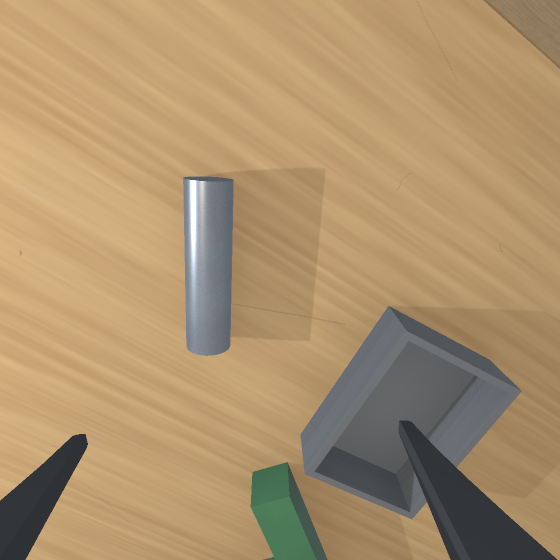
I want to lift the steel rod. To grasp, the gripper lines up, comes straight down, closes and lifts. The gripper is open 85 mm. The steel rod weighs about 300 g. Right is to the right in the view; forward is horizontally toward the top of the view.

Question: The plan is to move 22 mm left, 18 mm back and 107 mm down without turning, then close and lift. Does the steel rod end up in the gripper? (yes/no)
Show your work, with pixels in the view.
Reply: Open fingertips: (135, 327) and (293, 321)
Their height above the table: 10 mm
Way in: clear.
The fingers overlap it by 13 mm from their tips.
Width at the pads: 23 mm
Once gripped, the pads press on it head-on.
Weight: about 300 g
Center of mass: (208, 267), 33 mm horizontally from the middle of where it's gripped
The pads can hold that.
Answer: yes

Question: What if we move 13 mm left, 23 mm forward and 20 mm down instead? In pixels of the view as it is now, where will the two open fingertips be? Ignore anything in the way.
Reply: (60, 331) and (343, 320)
